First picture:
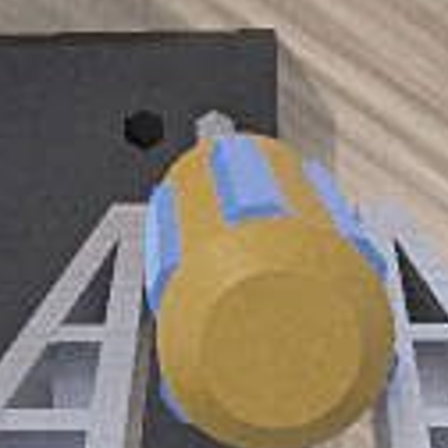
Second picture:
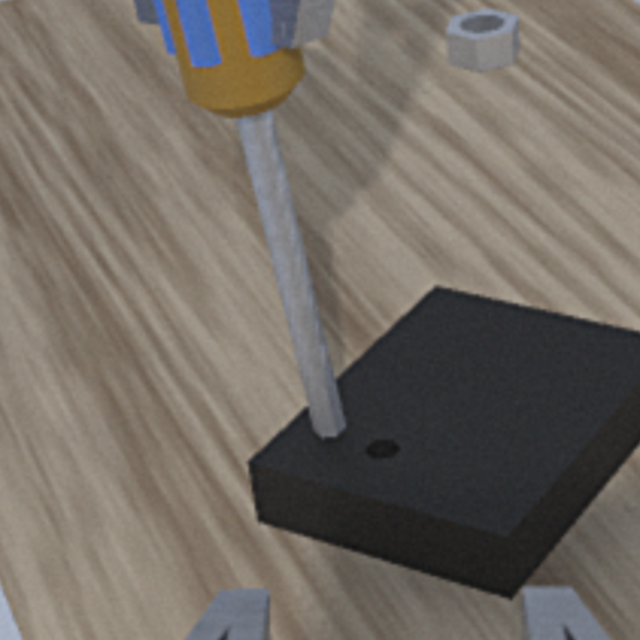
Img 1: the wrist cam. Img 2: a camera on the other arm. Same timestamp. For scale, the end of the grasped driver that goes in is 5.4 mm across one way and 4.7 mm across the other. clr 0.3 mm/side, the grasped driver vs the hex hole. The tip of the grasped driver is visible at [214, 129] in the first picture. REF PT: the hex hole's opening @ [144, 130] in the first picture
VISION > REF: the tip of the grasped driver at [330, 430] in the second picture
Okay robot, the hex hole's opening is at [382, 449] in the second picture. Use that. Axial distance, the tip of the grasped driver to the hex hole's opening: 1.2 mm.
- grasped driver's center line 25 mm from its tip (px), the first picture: [223, 159]
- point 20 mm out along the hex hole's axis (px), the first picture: [134, 162]
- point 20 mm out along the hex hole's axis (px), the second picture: [370, 345]
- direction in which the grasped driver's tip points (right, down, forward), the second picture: [0.18, 0.78, 0.60]
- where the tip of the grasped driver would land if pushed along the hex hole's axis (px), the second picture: [331, 436]
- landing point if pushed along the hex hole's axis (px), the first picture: [214, 127]

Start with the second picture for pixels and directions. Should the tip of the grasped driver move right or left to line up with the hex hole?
right

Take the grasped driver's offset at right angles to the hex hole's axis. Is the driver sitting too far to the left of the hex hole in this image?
Yes

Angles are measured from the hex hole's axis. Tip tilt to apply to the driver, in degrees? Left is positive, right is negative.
+5°

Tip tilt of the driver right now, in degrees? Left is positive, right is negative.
-5°

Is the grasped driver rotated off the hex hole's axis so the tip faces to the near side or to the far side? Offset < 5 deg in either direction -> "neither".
neither

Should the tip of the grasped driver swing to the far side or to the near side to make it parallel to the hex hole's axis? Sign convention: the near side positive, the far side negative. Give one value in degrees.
0

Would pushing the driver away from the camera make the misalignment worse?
Yes

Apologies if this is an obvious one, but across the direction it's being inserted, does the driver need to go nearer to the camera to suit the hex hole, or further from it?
nearer
